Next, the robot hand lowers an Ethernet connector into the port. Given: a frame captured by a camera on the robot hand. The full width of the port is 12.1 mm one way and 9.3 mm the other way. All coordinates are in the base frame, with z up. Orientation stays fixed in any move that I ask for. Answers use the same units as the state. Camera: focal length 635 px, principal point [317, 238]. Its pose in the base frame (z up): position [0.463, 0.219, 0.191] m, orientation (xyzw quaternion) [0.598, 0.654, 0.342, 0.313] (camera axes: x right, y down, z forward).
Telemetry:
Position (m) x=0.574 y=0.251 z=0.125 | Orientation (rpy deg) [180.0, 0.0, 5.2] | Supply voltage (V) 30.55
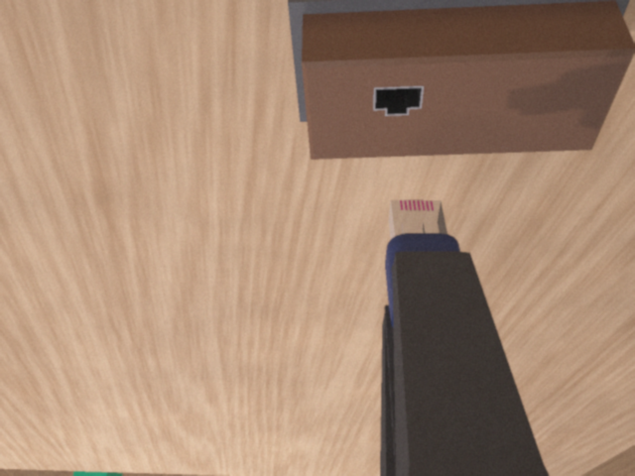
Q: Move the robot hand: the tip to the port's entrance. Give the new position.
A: x=0.573 y=0.250 z=0.088
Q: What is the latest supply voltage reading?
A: 30.55 V
